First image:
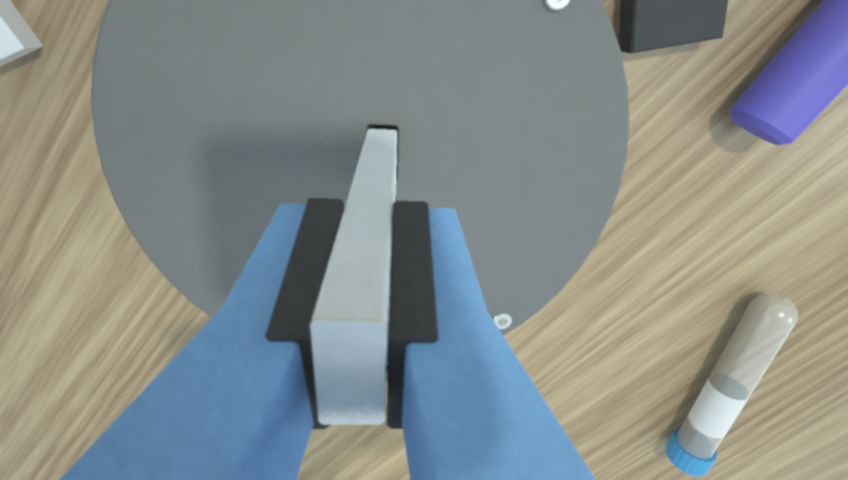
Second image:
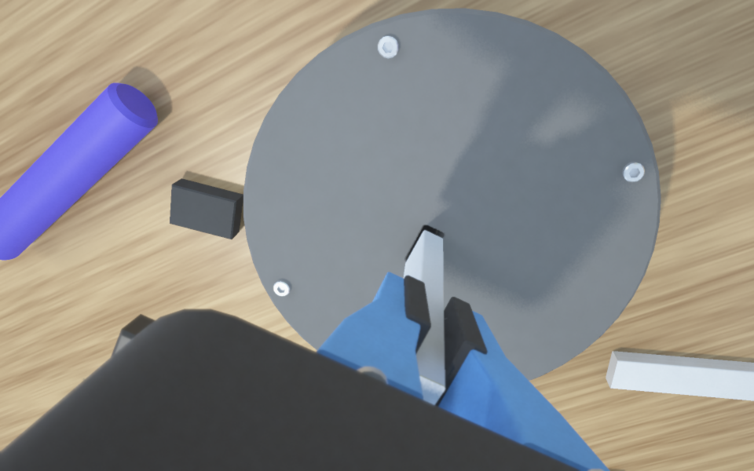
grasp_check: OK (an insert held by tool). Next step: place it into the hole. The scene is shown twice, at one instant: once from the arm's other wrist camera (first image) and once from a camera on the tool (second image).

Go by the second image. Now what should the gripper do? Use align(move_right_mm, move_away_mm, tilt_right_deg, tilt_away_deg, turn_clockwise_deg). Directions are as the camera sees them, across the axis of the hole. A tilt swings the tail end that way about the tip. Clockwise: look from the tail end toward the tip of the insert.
align(0.2, -0.1, 0, 0, 0)

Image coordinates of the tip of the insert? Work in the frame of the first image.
x=382, y=158

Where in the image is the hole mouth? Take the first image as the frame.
x=382, y=154

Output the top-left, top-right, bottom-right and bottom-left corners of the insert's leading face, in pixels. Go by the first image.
x=367, y=128, x=397, y=130, x=395, y=186, x=367, y=185

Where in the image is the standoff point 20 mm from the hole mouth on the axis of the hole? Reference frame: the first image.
x=378, y=181

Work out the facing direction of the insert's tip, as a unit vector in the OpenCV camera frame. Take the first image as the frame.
[-0.04, -0.47, 0.88]

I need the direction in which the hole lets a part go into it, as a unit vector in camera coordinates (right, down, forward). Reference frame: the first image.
[-0.04, -0.47, 0.88]

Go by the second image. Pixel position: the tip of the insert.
x=423, y=252

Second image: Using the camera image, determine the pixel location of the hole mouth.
x=424, y=247

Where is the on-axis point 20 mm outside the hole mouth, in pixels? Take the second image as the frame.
x=422, y=274

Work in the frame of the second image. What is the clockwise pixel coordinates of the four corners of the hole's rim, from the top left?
x=424, y=224, x=445, y=234, x=424, y=269, x=404, y=260

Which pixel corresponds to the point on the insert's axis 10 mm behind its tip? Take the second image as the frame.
x=423, y=265

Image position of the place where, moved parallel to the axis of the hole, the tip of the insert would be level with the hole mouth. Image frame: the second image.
x=424, y=247

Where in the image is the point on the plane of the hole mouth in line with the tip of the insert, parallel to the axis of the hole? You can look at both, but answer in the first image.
x=382, y=154

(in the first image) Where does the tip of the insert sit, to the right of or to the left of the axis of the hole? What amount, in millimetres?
0.1 mm right
